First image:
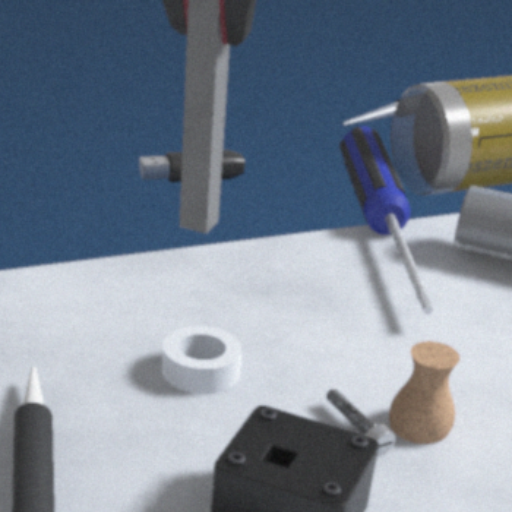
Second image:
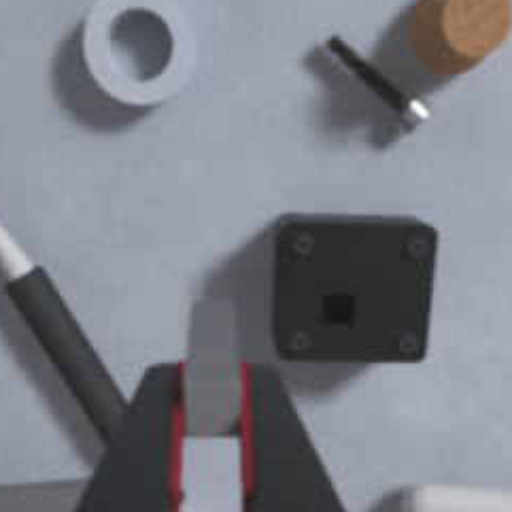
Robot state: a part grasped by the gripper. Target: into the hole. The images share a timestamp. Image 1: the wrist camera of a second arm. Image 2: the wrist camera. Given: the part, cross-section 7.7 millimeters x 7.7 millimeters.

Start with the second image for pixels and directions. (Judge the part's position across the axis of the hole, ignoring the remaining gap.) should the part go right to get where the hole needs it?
yes
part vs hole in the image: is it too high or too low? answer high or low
high
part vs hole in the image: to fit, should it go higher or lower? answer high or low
low
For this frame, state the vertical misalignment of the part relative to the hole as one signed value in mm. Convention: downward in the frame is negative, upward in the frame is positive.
+9.4 mm
